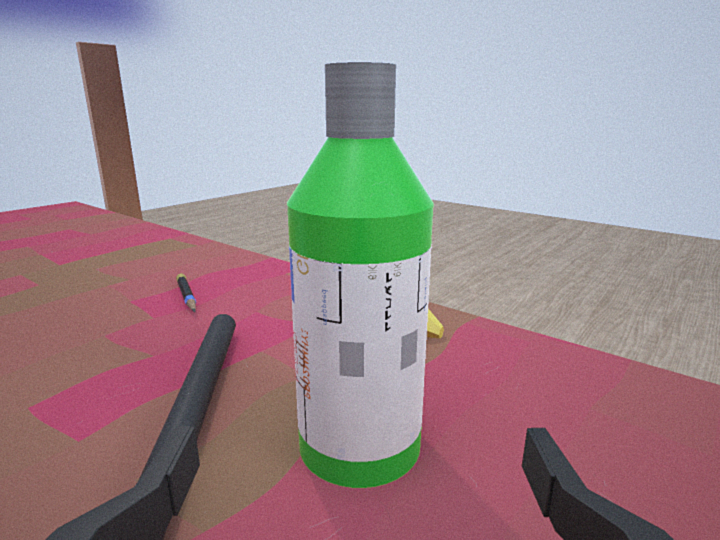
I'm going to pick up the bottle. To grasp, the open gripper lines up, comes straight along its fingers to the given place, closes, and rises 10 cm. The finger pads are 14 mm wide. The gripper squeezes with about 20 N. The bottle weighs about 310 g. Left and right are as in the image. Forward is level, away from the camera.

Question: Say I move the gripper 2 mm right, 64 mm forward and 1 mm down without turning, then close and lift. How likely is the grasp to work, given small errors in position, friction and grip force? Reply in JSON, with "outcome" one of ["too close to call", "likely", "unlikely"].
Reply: {"outcome": "unlikely"}

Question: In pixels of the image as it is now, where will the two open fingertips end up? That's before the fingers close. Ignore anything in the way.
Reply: (251, 345) and (480, 346)

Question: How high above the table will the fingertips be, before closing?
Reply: 68 mm

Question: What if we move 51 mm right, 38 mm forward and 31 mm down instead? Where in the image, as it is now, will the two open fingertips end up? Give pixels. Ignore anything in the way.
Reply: (365, 444) and (611, 445)

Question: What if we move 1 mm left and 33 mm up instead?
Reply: (181, 346) and (535, 347)

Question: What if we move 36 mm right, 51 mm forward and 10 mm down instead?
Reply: (330, 380) and (568, 381)

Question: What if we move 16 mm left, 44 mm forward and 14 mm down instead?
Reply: (196, 398) and (441, 399)

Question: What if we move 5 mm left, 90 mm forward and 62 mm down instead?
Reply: (256, 425) and (443, 426)

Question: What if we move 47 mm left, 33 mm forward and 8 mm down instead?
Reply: (103, 400) and (365, 401)
